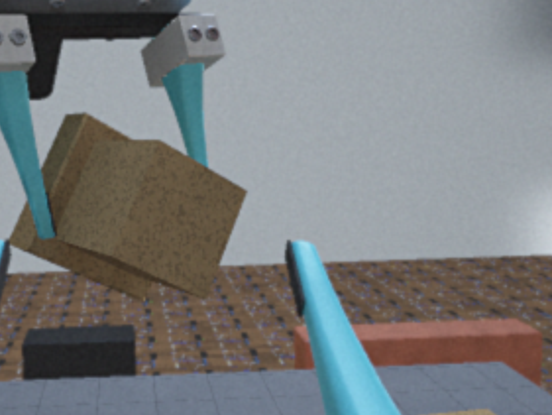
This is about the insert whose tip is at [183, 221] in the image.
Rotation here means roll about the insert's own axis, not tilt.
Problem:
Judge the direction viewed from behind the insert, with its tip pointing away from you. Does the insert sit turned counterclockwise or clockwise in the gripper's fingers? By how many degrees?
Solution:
counterclockwise, 32 deg
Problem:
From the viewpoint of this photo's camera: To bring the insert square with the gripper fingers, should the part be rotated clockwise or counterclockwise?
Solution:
counterclockwise
